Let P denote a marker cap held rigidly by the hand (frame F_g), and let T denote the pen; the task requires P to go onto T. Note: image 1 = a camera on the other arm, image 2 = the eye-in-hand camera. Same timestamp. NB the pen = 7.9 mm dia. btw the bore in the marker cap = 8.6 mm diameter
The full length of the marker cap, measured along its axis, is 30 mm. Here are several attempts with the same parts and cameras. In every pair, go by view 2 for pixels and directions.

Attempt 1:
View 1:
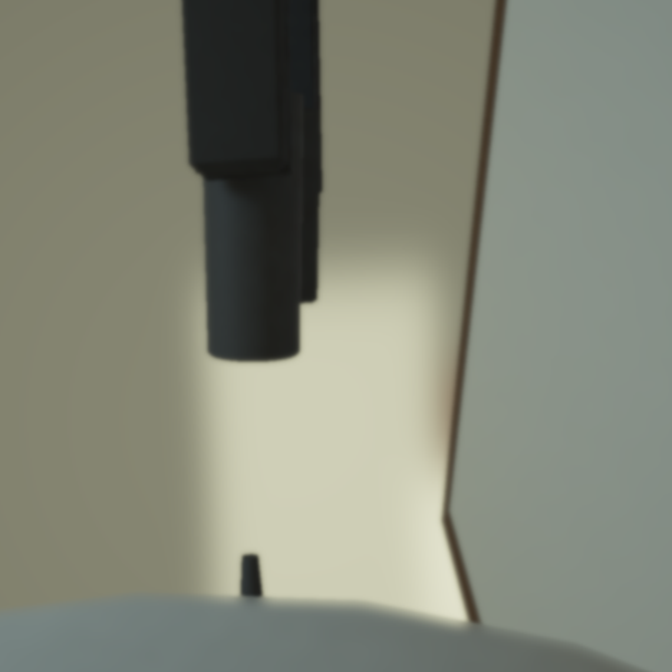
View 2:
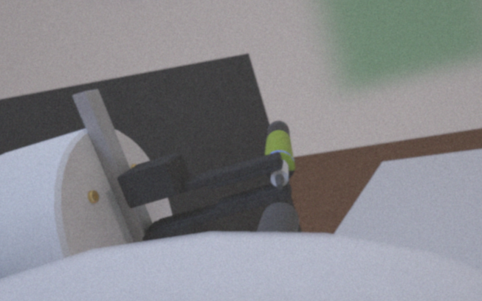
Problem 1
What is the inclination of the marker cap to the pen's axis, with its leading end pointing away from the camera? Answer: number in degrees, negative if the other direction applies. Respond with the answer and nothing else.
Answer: -4

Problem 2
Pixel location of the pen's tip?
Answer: (279, 187)

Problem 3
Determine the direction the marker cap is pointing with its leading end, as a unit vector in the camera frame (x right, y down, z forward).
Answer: [0.07, -0.28, 0.96]

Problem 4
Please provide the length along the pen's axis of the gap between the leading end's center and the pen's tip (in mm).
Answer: 26.1

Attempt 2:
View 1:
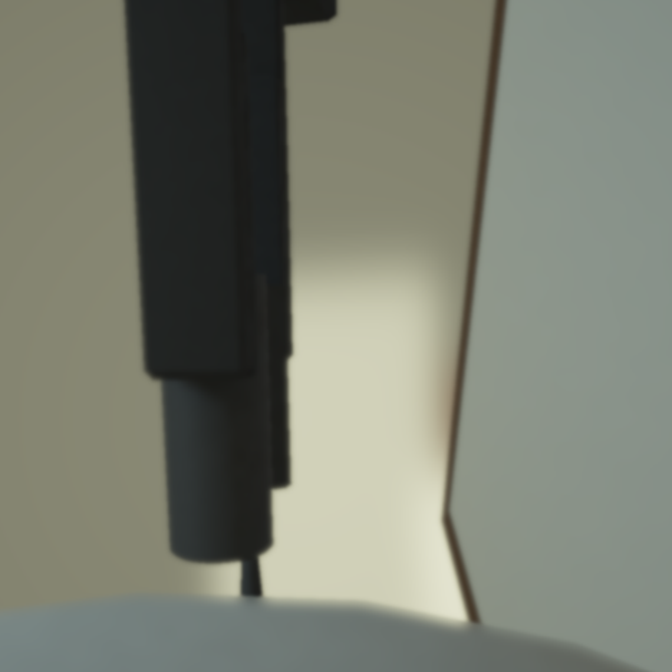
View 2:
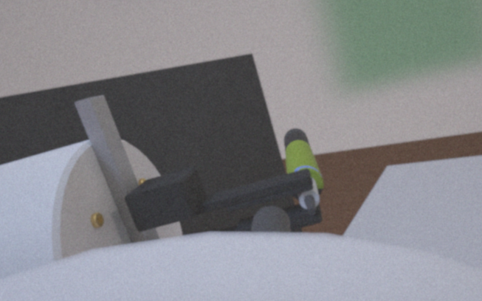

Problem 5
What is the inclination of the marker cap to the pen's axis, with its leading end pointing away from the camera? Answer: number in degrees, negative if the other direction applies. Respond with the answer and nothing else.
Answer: 0

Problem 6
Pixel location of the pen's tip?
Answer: (312, 211)

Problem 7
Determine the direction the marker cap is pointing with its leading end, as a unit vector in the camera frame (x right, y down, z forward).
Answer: [-0.05, -0.21, 0.98]

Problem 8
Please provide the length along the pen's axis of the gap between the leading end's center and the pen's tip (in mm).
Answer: 5.5

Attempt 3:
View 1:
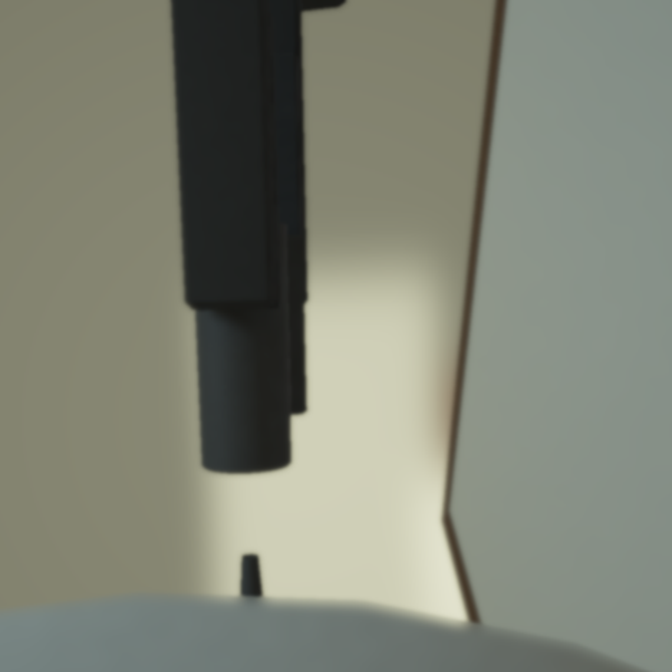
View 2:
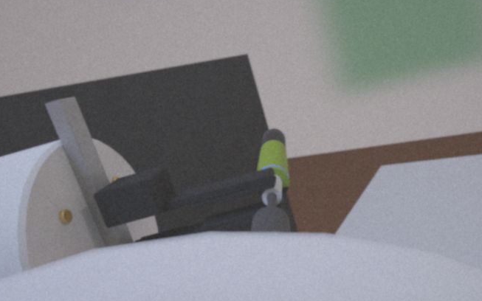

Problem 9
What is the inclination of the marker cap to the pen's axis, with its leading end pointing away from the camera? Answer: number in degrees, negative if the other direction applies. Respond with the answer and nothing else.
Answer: 0

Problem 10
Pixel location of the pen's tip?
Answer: (271, 208)

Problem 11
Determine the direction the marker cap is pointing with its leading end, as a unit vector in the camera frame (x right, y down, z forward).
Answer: [-0.06, -0.21, 0.98]

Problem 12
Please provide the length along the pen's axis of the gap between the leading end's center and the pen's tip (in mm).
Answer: 12.0
